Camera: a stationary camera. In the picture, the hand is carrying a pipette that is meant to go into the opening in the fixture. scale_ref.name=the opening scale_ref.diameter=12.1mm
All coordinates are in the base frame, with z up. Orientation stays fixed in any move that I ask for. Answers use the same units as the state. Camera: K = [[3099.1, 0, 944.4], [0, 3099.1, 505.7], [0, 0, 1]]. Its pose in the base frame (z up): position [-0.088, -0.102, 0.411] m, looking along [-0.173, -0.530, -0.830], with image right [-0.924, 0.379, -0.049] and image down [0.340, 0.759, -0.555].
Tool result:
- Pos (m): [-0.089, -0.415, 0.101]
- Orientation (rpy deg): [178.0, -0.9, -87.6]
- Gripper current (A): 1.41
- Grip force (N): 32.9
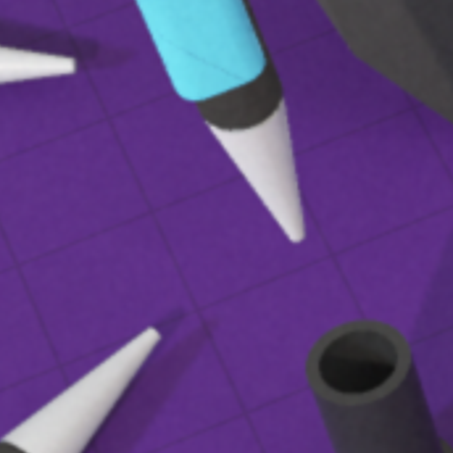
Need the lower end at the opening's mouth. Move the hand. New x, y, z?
[-0.091, -0.403, 0.082]
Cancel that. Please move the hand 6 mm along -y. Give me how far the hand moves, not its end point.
[0.000, -0.006, 0.000]
